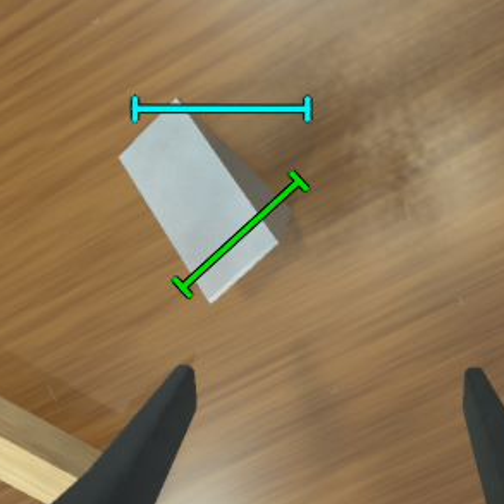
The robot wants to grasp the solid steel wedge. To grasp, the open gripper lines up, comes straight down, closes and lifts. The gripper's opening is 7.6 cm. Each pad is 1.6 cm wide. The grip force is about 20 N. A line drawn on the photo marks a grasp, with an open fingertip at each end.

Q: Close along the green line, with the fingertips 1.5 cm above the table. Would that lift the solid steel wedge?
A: Yes
